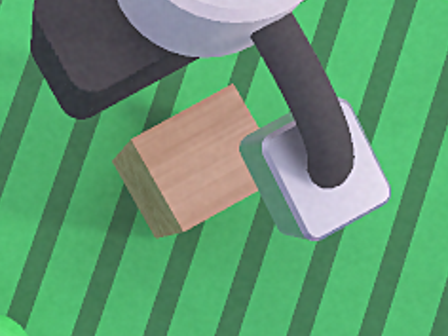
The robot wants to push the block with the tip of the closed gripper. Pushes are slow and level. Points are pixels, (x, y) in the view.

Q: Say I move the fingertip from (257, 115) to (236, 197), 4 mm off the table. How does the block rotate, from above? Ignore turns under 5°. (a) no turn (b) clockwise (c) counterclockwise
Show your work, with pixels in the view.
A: In the view, it goes mostly down.
The center of mass is at (191, 167). Projected to the push's height, it's at (178, 175).
The push's line passes right of the center of mass.
Pushing down, right of the center of mass, turns it clockwise.
Answer: b
